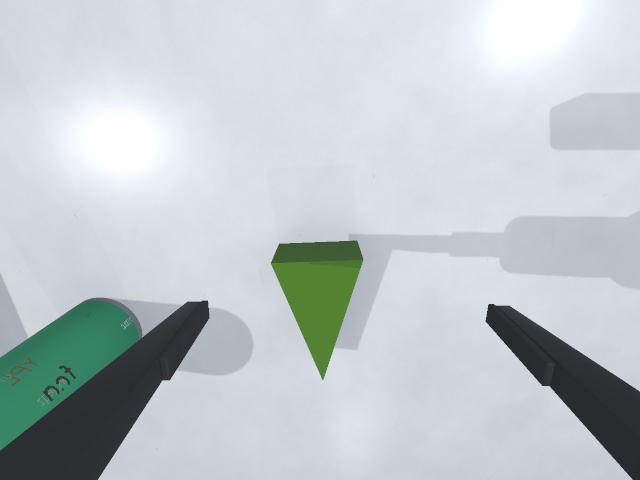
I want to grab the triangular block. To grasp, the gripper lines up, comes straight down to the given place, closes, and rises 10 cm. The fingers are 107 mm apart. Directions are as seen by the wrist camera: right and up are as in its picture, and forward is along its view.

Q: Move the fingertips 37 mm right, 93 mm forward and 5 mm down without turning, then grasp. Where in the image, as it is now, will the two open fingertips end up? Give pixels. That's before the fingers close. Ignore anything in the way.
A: (311, 287) and (474, 289)

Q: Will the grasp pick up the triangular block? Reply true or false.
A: false

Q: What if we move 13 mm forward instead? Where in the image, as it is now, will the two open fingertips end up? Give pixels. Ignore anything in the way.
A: (219, 302) and (470, 305)

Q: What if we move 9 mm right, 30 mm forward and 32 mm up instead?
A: (247, 229) and (473, 232)

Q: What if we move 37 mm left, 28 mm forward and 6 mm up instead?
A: (149, 284) and (378, 287)

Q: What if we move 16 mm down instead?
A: (209, 350) and (486, 353)
